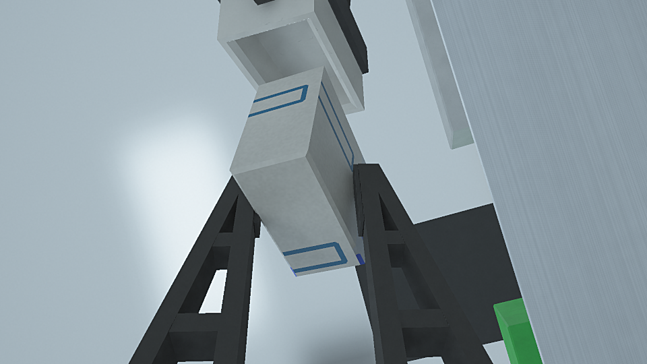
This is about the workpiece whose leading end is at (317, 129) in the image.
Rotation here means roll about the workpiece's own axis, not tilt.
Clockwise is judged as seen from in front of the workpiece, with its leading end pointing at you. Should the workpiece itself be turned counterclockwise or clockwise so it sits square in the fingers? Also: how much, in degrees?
Counterclockwise, 22°
